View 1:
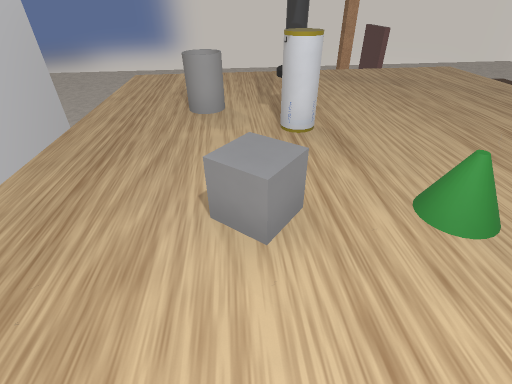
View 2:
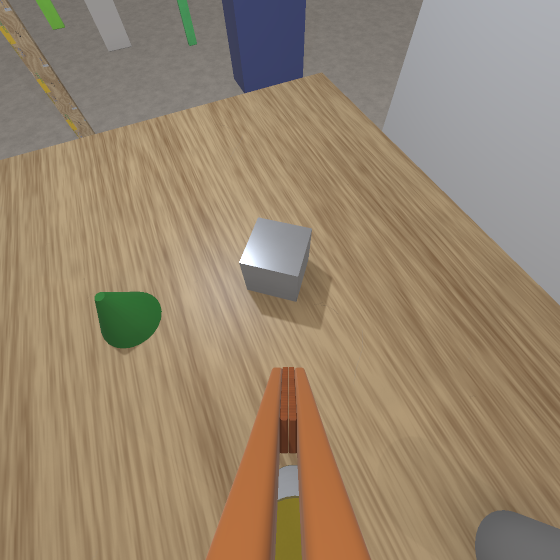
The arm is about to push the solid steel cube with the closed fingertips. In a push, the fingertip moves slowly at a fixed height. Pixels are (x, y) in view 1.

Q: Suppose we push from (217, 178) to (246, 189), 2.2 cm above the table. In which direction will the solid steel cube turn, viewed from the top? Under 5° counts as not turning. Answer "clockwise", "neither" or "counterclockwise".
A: neither
